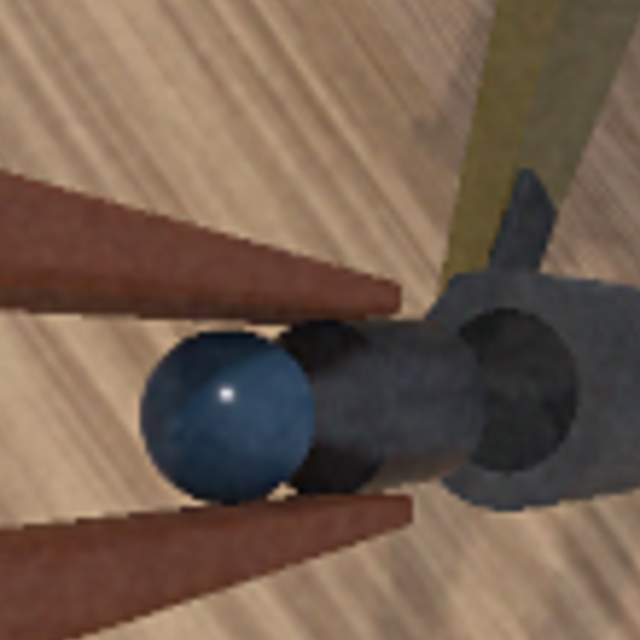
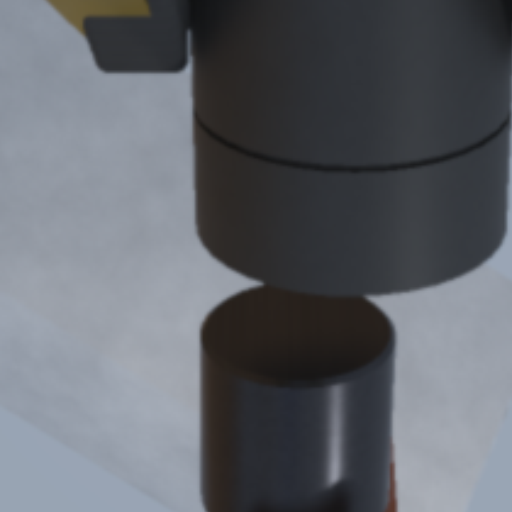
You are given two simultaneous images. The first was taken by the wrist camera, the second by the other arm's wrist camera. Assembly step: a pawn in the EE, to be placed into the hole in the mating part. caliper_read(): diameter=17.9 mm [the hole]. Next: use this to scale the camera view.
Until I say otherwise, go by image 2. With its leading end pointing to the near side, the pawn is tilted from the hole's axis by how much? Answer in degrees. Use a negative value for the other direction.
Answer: +2
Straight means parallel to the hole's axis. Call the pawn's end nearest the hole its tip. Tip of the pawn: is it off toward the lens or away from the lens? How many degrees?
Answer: Toward the lens, 2°
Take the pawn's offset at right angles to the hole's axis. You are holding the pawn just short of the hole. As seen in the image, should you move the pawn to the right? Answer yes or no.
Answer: Yes
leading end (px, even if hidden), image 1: [417, 400]
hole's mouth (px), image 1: [504, 390]
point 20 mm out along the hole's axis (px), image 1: [409, 392]
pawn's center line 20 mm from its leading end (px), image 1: [303, 410]
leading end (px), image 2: [298, 328]
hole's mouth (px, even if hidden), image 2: [351, 219]
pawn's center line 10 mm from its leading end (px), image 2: [296, 423]
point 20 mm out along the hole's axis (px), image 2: [349, 419]
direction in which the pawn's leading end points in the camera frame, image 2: [0.03, -0.89, -0.45]
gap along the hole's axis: 11.0 mm
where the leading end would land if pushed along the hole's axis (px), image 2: [298, 216]
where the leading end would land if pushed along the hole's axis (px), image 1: [468, 398]
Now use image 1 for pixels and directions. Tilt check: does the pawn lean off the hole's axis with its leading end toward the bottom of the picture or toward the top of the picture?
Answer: up
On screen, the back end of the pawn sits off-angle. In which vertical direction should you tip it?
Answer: Up
